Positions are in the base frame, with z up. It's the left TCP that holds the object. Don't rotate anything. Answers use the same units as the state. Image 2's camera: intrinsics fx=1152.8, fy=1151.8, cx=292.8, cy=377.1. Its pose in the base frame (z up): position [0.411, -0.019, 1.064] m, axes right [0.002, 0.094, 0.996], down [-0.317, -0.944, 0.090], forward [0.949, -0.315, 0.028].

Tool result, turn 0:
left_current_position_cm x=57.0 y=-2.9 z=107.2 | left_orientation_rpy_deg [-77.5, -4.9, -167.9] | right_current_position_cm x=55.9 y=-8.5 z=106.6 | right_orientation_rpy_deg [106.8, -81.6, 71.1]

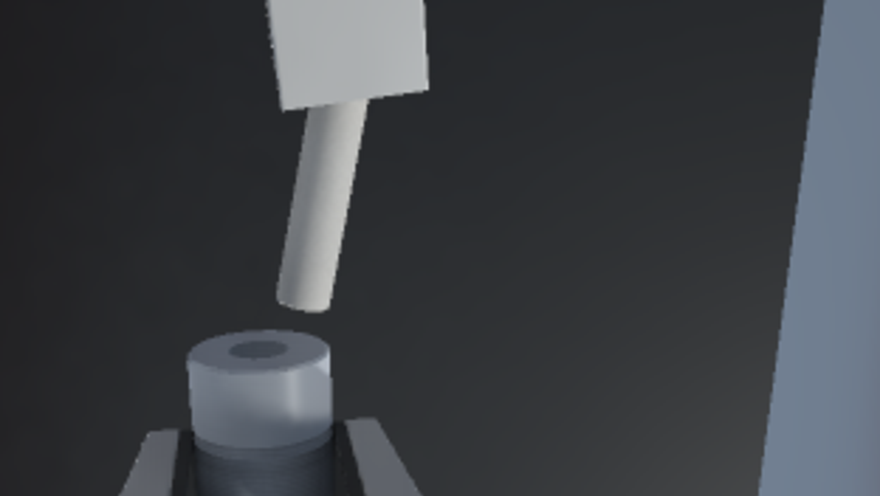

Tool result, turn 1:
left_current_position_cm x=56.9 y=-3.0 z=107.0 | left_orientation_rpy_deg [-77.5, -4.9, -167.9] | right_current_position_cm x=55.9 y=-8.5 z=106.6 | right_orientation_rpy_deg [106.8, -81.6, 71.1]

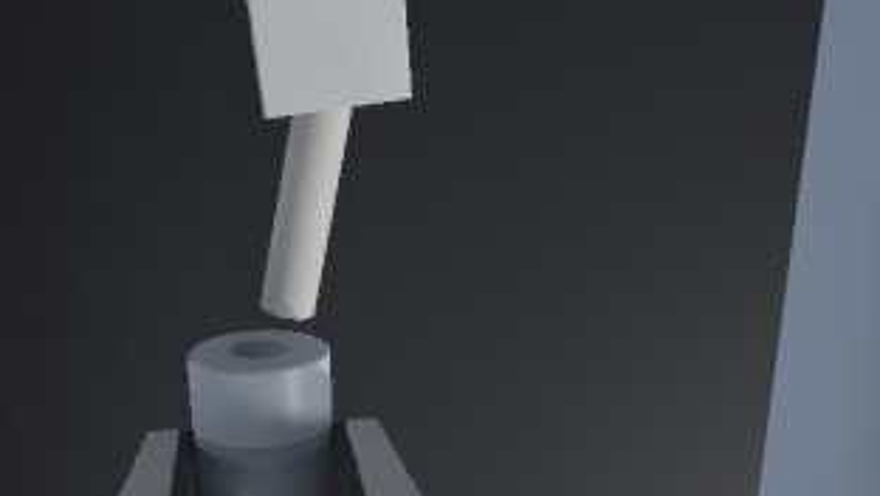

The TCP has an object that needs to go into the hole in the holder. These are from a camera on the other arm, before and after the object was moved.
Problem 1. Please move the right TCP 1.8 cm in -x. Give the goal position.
x=54.1 y=-8.5 z=106.6
